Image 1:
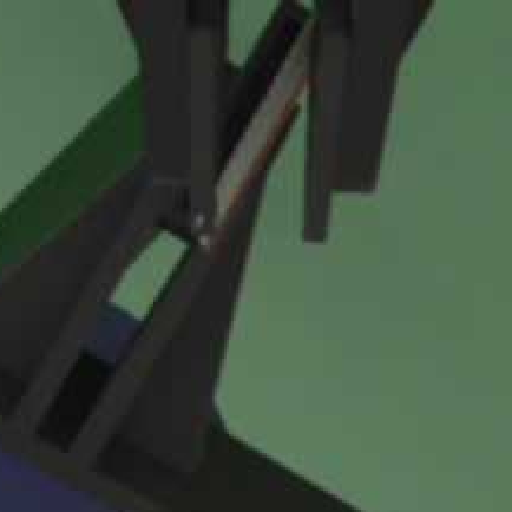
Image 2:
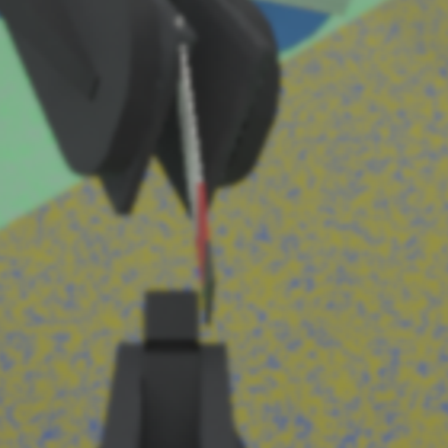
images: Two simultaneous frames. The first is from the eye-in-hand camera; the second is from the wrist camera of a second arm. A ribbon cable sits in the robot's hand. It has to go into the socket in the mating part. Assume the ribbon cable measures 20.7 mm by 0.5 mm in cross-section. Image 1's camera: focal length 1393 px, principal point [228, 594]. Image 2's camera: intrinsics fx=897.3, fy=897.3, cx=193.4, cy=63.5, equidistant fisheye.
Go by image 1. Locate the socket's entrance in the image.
[243, 116]
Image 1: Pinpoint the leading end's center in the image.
[256, 168]
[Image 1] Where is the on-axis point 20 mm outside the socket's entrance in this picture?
[265, 86]
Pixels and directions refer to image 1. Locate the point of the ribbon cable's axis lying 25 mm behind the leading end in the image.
[257, 124]
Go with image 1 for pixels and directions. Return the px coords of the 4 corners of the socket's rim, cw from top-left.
[290, 16], [305, 26], [198, 214], [183, 205]
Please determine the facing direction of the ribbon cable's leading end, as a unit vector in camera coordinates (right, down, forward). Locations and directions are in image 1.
[0.02, -0.15, 0.99]
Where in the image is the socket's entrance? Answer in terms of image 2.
[174, 318]
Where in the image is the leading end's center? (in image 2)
[210, 306]
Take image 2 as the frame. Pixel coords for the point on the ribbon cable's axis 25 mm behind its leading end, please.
[182, 93]
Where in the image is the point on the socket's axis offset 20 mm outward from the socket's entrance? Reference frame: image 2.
[175, 149]
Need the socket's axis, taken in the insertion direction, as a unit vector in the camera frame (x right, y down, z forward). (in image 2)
[0.00, 0.87, -0.49]
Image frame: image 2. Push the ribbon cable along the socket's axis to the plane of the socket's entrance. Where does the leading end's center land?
[210, 310]
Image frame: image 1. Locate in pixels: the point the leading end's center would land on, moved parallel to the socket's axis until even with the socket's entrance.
[255, 169]
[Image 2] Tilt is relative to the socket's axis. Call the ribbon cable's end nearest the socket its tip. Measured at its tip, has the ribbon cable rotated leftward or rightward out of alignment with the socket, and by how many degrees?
Rightward, 7°
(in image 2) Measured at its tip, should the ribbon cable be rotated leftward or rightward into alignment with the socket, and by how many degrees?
Leftward, 7°
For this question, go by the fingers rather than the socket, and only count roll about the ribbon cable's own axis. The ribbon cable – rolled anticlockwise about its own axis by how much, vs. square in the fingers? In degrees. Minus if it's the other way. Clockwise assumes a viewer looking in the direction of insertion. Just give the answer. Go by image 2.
-27
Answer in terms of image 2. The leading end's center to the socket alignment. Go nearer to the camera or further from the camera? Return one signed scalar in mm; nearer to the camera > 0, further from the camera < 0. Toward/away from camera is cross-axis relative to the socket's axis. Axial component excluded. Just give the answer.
-4
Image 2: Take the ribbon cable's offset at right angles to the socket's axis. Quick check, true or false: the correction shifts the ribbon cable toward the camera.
False
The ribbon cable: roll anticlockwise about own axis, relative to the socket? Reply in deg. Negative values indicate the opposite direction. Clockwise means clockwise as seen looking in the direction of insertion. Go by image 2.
0
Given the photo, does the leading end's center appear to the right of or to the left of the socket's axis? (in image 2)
right
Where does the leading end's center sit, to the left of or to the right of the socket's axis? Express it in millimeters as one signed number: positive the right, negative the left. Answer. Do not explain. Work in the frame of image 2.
+4
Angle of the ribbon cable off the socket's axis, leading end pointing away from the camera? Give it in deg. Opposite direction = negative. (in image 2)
0
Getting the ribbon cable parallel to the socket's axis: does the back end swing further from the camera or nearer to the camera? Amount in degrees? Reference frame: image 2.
0 degrees
